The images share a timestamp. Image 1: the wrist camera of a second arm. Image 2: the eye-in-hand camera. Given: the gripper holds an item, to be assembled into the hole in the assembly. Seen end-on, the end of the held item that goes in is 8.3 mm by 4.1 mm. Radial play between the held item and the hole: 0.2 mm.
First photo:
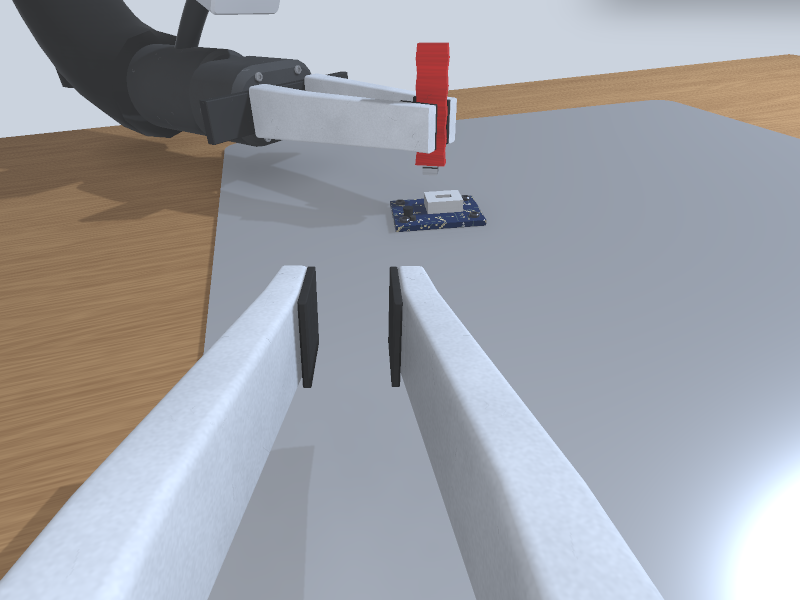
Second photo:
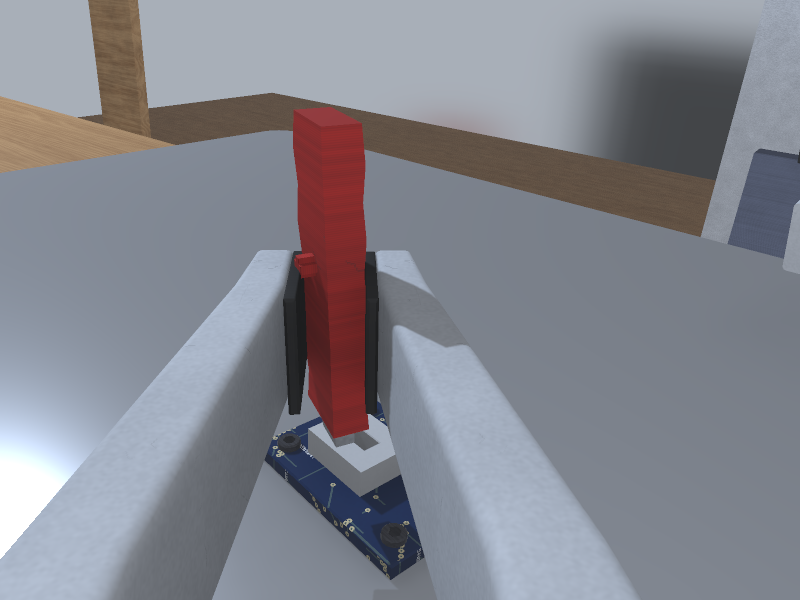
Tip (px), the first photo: (430, 174)
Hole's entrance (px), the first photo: (443, 195)
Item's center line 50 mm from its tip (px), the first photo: (432, 78)
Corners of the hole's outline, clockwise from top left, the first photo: (434, 195), (450, 193), (451, 196), (436, 198)
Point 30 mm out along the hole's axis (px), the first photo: (444, 141)
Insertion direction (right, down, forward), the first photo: [0.03, 0.83, 0.56]
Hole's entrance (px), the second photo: (360, 436)
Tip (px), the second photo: (338, 434)
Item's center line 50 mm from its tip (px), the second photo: (329, 208)
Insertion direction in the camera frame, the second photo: [-0.06, 0.90, 0.43]
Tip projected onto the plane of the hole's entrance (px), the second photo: (337, 468)
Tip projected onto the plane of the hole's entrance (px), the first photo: (430, 189)
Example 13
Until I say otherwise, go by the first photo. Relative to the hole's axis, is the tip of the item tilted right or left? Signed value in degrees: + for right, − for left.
-1
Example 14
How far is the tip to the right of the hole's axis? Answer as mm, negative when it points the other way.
-7
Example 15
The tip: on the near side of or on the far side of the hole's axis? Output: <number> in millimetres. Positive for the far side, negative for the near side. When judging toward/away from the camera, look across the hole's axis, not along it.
10
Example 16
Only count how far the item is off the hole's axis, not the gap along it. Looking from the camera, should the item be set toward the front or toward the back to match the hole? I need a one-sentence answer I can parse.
It should be set toward the front.
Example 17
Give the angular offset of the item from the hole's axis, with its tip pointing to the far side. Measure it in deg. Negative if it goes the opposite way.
-3
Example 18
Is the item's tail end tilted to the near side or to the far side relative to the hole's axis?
Far side
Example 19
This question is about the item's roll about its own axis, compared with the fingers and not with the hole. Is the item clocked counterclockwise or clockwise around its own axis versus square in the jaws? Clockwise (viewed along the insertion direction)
Counterclockwise
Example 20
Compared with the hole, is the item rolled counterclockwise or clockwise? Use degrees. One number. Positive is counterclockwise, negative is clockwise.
-18
